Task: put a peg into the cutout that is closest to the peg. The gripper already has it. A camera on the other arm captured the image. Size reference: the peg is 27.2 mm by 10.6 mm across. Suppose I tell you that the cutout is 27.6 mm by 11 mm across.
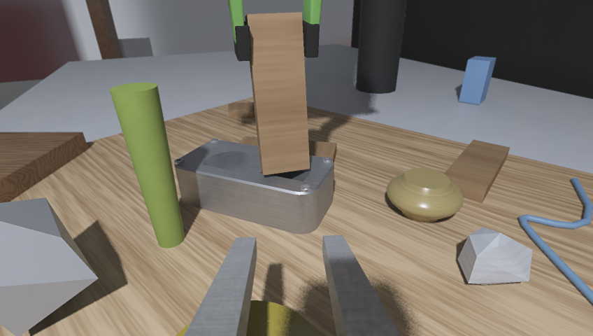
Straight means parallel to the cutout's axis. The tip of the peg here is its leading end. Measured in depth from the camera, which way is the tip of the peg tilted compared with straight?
Toward the camera
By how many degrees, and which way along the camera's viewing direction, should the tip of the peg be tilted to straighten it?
9° away from the camera
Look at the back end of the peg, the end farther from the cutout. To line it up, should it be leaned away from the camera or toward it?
Toward it
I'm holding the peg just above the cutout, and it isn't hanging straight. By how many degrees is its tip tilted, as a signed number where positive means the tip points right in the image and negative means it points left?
2°
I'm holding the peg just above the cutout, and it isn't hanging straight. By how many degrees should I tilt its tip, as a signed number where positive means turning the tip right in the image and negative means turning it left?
-2°
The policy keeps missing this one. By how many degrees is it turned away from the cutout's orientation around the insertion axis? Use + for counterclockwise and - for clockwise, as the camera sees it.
38°
